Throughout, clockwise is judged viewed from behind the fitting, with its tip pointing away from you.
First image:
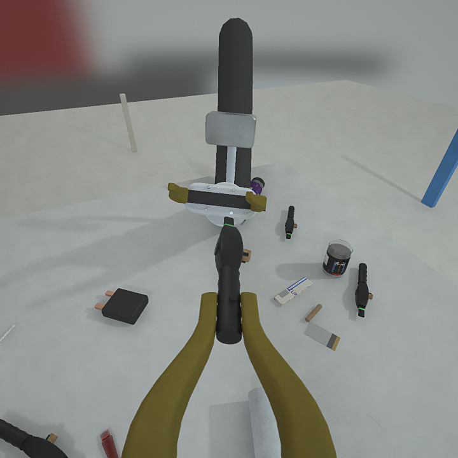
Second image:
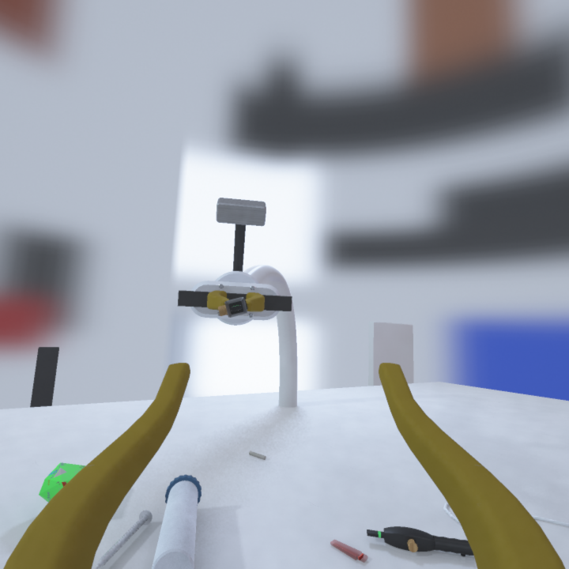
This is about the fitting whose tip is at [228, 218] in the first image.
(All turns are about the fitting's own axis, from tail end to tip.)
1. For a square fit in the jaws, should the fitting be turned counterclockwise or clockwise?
Counterclockwise
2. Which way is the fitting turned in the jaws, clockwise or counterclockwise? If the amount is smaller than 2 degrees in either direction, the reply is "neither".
Clockwise
